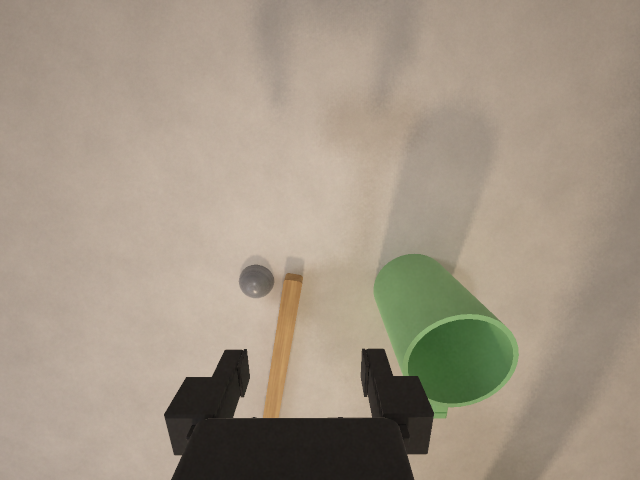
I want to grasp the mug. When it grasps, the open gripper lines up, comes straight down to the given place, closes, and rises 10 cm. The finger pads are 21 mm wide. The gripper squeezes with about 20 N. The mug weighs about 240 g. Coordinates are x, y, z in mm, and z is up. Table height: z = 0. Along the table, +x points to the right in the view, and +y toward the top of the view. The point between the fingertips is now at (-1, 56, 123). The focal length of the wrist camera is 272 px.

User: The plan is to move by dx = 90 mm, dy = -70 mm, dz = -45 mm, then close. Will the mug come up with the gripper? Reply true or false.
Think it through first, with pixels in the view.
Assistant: Open fingertips: (380, 392) and (459, 391)
Their height above the table: 77 mm
Way in: clear.
The fingers overlap it by 15 mm from their tips.
Width at the pads: 15 mm
Once gripped, the pads press on it head-on.
Weight: about 240 g
Center of mass: (426, 319), 49 mm horizontally from the middle of where it's gripped
The pads can hold that.
Answer: true

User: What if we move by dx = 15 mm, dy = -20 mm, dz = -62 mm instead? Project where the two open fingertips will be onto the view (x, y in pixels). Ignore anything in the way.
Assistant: (288, 326) and (368, 326)

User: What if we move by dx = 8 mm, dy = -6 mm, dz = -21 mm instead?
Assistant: (270, 347) and (368, 346)
